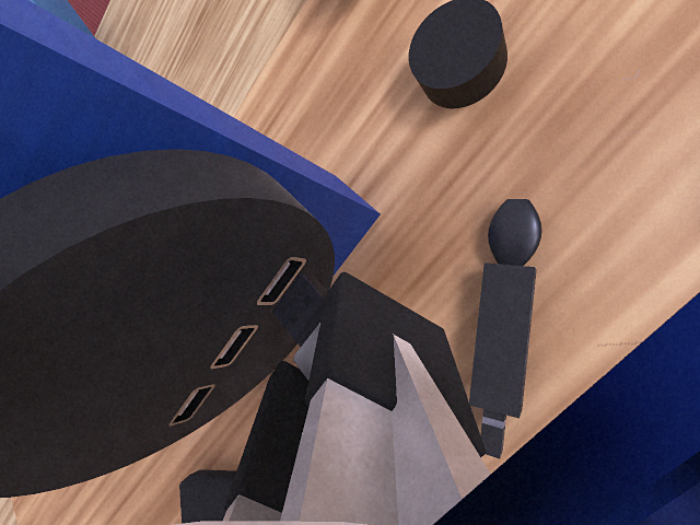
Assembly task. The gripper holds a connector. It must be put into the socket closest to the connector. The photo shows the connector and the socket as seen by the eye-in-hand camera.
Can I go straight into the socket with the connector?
Yes. It's lined up and straight, so slide it straight in.
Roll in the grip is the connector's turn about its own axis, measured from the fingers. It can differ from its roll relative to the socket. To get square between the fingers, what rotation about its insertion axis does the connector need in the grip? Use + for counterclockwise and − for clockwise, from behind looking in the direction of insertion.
7°
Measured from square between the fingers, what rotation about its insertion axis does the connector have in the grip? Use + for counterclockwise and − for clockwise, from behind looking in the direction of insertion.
-7°
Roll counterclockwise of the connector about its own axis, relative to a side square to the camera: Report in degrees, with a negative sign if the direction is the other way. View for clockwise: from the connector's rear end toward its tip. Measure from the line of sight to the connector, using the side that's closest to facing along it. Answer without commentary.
26
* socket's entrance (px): (281, 281)
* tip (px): (291, 292)
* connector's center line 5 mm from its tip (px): (304, 307)
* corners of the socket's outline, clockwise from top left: (289, 259), (303, 262), (274, 302), (259, 301)
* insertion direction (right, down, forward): [-0.64, -0.63, 0.43]
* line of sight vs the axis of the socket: 60°
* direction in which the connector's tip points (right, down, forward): [-0.64, -0.63, 0.43]
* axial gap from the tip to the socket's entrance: 0.4 cm
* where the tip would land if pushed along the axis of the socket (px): (282, 281)
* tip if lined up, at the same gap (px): (290, 292)
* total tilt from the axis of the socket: 0°
